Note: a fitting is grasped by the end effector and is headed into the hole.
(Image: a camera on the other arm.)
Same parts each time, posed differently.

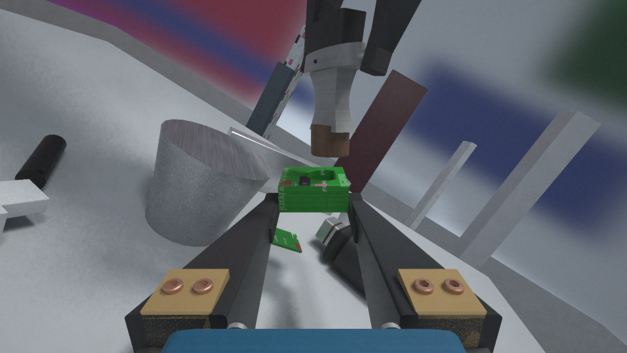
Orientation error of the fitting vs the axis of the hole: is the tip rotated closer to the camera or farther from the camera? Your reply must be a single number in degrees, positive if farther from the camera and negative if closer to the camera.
-4
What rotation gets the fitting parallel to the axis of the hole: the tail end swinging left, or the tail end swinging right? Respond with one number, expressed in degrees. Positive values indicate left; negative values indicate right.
0

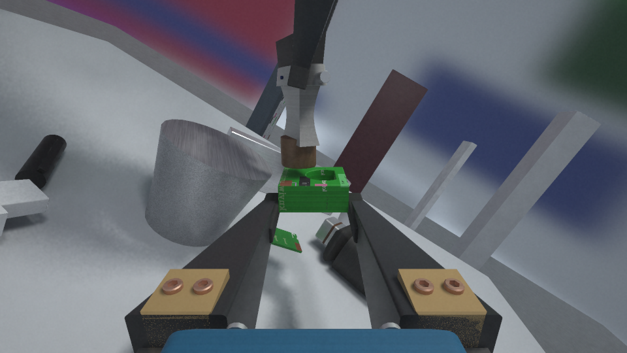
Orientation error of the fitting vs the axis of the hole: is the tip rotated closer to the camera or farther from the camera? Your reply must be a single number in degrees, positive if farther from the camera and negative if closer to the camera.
-1
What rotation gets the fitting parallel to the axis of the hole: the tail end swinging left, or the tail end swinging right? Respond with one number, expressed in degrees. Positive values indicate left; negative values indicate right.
0

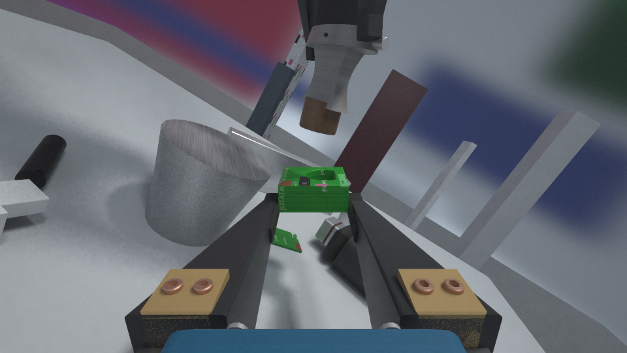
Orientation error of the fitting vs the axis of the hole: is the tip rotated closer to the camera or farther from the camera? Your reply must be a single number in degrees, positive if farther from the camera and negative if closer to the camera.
-1
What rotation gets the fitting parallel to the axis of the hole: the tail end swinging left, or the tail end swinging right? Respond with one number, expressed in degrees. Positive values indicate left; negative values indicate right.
14

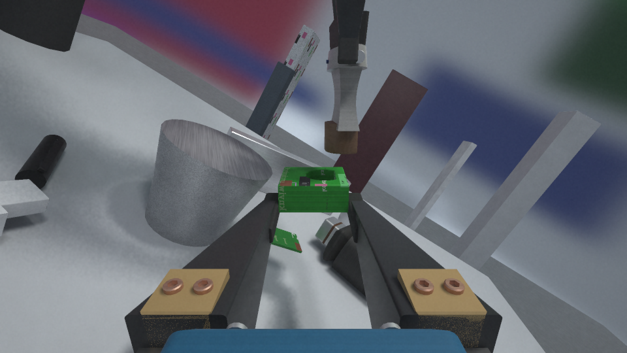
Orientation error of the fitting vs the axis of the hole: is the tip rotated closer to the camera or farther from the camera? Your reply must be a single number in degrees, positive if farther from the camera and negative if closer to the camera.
-1
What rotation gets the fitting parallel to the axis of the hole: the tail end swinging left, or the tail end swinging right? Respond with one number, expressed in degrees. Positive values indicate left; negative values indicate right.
0

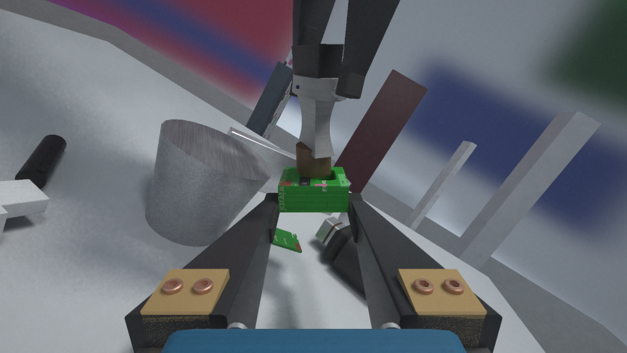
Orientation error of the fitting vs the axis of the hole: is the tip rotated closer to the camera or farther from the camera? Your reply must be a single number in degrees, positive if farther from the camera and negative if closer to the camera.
5
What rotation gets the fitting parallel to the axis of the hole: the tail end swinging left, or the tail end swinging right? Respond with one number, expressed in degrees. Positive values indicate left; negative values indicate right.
0
